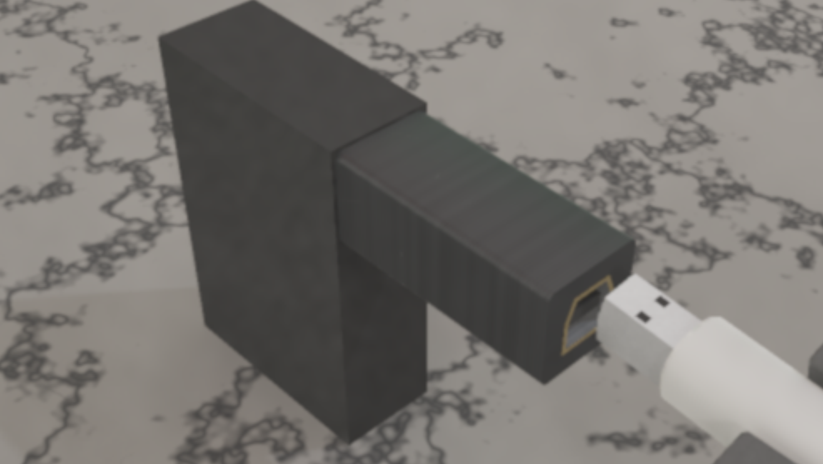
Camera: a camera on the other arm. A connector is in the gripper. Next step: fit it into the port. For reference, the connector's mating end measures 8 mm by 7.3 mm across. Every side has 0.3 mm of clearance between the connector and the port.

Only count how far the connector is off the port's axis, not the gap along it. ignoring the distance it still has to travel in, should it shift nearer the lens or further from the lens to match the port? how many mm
further from the lens, 3.4 mm
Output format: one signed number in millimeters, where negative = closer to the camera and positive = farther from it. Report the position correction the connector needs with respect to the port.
3.4
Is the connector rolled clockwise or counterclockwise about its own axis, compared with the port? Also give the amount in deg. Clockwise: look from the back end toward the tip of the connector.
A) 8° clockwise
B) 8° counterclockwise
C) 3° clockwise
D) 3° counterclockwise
B
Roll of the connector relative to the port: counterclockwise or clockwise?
counterclockwise
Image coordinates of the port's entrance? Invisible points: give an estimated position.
(589,312)
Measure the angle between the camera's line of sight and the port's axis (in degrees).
64°
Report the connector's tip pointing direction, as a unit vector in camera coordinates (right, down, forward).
[-0.71, -0.53, 0.46]
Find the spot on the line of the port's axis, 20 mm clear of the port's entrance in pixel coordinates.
(709,391)
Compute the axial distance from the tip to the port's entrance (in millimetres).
4.3 mm
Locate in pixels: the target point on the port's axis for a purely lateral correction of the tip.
(613,328)
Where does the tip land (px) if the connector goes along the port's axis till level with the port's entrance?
(592,286)
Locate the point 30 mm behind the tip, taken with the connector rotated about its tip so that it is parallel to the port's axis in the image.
(813,429)
